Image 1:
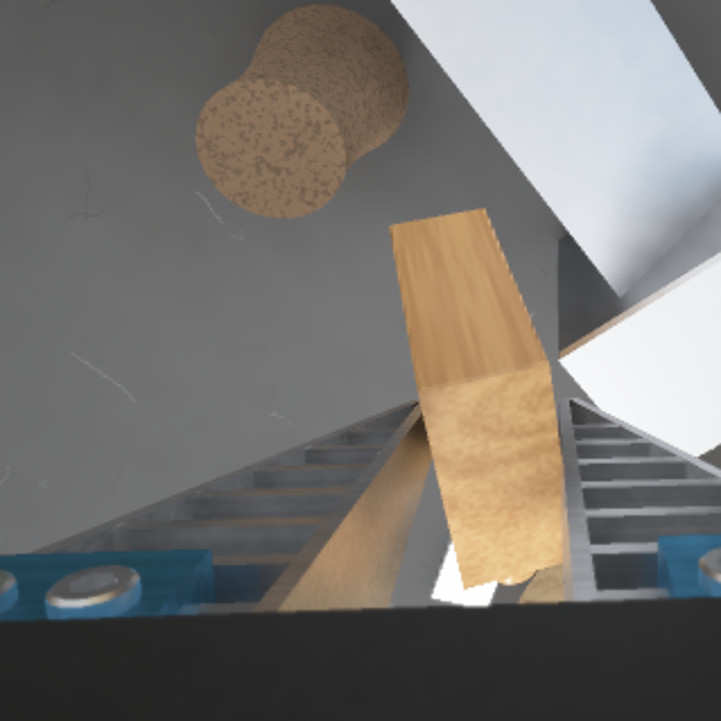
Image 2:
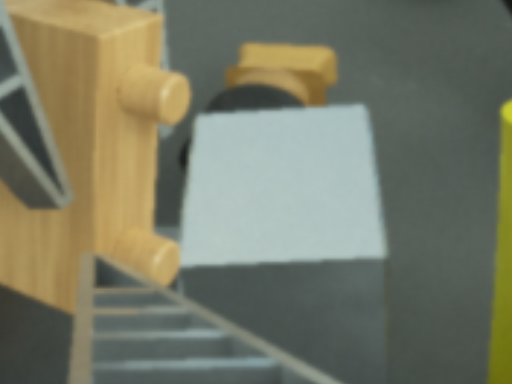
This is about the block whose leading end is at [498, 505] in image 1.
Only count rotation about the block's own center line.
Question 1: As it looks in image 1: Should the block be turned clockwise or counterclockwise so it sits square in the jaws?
clockwise
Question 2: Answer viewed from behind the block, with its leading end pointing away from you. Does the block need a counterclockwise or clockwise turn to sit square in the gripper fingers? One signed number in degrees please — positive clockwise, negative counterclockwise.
13
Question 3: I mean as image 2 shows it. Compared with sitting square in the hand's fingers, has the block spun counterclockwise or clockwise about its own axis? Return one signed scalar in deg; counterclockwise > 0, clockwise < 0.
-13
